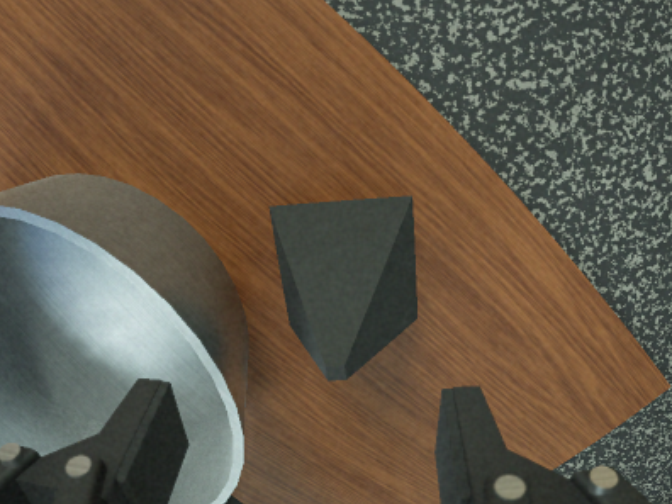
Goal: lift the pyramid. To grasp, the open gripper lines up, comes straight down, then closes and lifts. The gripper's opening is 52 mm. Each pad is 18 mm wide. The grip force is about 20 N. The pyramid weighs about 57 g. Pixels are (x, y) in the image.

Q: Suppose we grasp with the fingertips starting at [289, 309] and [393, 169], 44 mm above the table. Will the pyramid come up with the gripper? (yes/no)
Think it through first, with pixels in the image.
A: Way in: a finger hits the pyramid at [312, 334].
Answer: no
